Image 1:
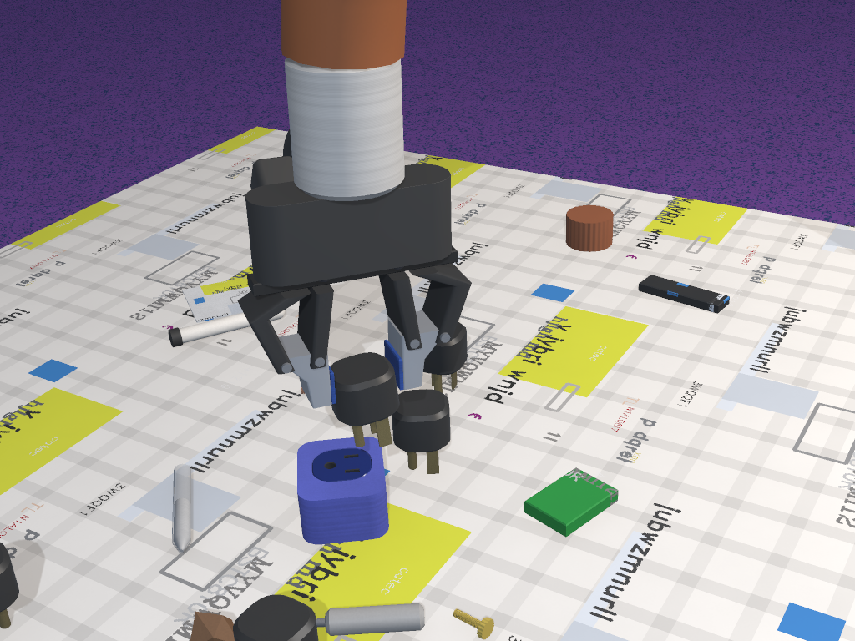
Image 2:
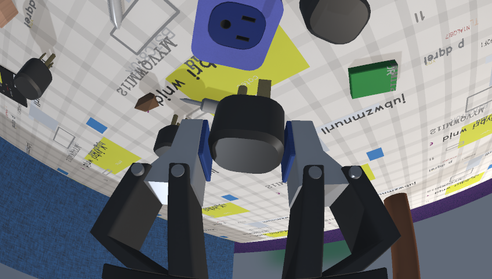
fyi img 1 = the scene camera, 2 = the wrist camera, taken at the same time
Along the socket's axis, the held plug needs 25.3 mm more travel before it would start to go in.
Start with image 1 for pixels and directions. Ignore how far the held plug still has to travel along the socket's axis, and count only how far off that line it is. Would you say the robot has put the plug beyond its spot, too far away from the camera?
No
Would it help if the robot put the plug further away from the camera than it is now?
Yes
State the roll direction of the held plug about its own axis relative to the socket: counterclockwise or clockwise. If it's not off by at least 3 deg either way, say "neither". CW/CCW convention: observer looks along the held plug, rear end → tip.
Counterclockwise
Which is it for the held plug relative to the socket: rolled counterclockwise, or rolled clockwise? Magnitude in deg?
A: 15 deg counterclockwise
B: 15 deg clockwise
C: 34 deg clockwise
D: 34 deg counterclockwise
A
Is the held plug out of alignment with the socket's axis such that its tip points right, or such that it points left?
Right
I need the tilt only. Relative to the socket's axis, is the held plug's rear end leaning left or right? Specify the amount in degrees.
Left, 4 deg
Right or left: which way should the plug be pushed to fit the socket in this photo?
It should be pushed to the left.
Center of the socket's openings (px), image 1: [341, 464]
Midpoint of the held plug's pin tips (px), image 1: [371, 441]
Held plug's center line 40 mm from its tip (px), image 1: [359, 371]
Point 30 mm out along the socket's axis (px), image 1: [336, 415]
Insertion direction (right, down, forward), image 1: [0.04, 0.88, 0.48]
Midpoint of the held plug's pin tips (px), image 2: [254, 88]
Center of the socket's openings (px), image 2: [236, 26]
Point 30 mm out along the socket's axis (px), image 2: [231, 57]
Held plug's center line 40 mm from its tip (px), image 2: [245, 153]
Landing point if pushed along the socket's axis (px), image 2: [255, 60]
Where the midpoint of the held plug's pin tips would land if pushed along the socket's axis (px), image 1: [375, 483]
